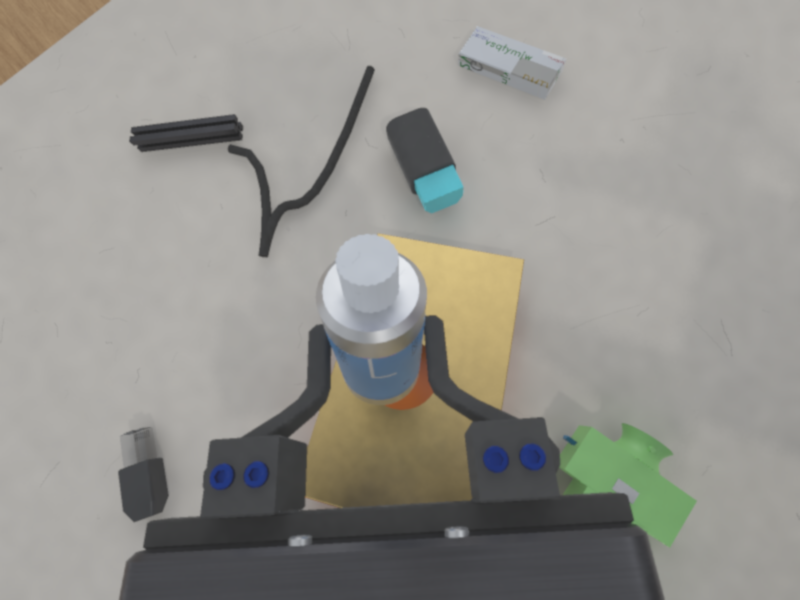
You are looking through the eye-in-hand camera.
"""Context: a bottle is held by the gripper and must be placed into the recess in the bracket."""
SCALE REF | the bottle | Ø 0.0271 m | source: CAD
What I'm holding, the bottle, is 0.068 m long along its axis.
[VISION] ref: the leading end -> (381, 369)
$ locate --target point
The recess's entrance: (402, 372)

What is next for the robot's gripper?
Swing the bottle's back end 3.5° to the left and 4.5° toward the bottom of the picture, pivoting on its leading end. Shift the bottle 6.2 mm to the right and 4.6 mm toward the top of the picture. Then push it straight in.
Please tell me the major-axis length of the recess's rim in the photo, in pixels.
73
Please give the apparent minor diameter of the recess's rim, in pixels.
71
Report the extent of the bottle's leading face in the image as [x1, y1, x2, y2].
[349, 340, 413, 400]
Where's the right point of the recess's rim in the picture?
(439, 372)
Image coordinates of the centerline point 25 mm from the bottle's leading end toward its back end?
(377, 341)
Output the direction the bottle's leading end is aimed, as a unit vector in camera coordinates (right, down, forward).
[0.01, 0.49, 0.87]
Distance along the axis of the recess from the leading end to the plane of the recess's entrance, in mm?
22.6 mm
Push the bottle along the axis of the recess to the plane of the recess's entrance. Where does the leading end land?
(387, 383)
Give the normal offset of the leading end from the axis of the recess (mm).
7.7
